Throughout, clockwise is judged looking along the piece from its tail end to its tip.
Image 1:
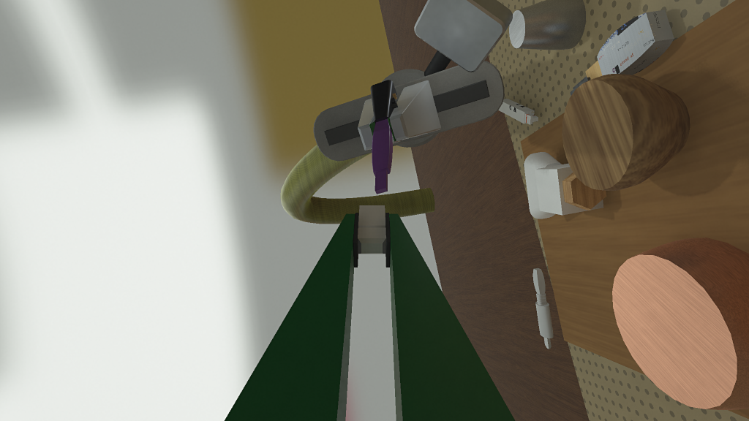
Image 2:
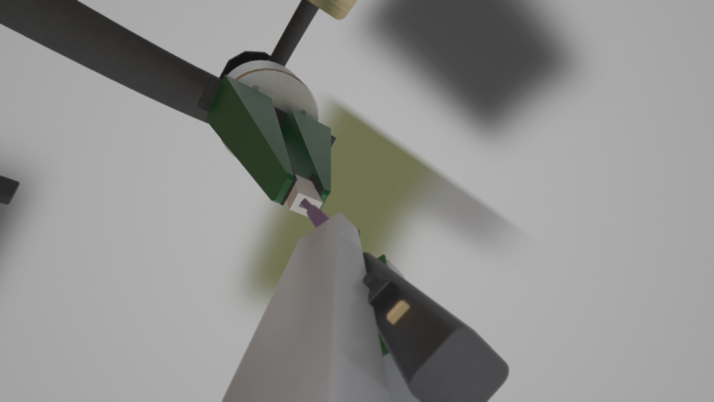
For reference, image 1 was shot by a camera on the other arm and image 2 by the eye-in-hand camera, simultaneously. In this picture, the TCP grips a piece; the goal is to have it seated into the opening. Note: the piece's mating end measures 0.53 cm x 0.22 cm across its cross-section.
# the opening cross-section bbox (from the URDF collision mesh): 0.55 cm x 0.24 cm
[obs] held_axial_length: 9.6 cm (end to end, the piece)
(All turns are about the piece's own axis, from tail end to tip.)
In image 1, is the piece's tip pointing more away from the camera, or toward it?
toward

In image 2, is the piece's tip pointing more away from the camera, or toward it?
away
